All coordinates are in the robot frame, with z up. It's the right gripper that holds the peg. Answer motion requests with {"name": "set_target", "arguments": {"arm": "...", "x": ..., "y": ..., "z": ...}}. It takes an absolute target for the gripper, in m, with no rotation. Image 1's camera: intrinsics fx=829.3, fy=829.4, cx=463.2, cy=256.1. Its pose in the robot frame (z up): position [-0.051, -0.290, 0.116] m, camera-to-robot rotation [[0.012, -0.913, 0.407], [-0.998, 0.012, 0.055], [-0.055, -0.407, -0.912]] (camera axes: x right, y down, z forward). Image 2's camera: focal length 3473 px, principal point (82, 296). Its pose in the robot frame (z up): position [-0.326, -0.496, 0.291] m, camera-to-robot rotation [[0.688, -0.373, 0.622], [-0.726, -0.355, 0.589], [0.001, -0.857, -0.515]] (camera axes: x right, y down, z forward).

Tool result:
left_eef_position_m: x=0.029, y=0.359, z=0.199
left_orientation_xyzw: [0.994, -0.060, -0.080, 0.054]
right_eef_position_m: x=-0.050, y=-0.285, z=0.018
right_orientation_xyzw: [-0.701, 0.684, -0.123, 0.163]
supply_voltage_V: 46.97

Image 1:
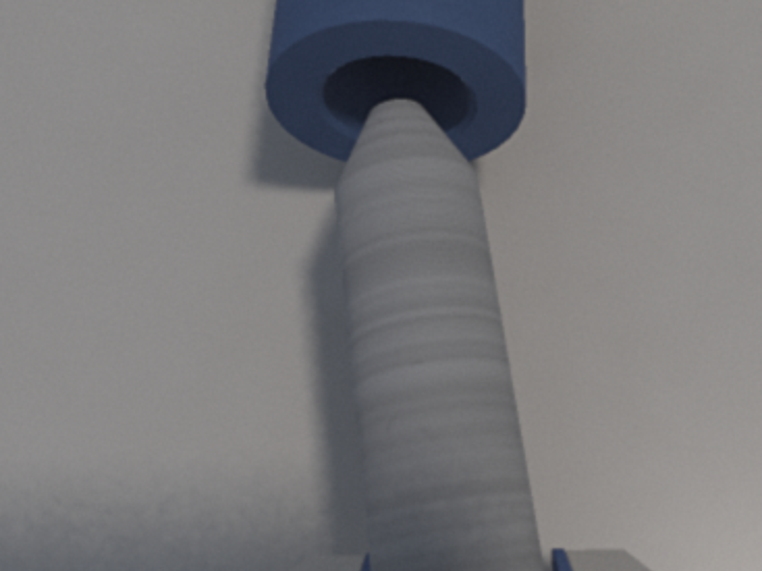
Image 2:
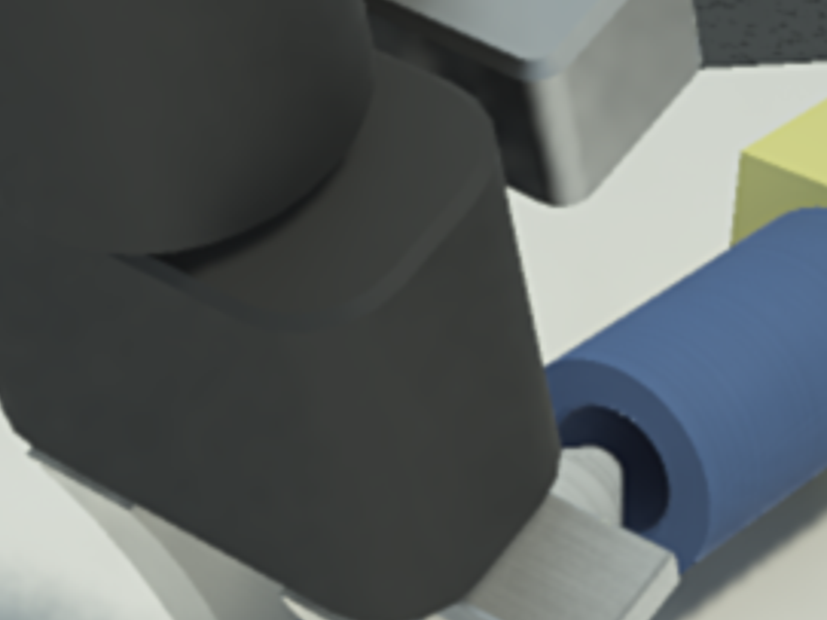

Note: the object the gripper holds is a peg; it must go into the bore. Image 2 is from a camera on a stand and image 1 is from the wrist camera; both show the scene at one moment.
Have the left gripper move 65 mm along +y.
{"name": "set_target", "arguments": {"arm": "left", "x": 0.029, "y": 0.424, "z": 0.199}}
